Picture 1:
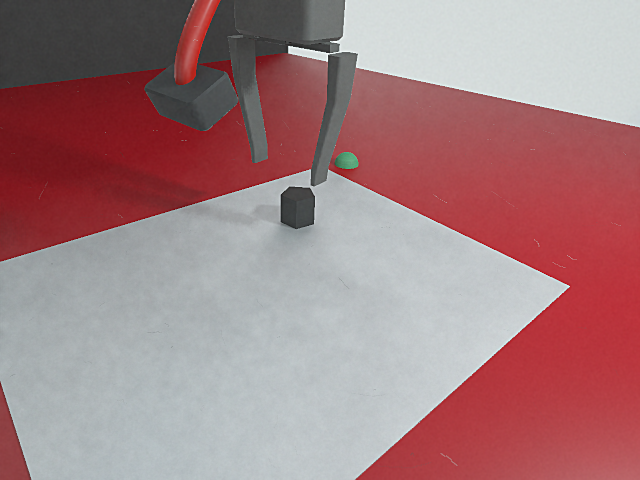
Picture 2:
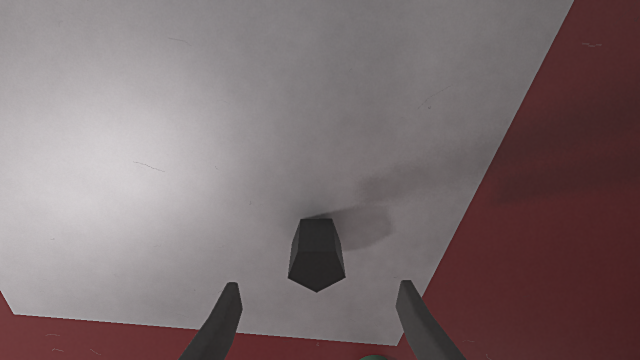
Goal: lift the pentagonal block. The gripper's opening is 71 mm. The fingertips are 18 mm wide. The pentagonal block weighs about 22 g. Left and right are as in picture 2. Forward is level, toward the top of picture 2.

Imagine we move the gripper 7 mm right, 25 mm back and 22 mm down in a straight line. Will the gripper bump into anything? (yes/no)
no
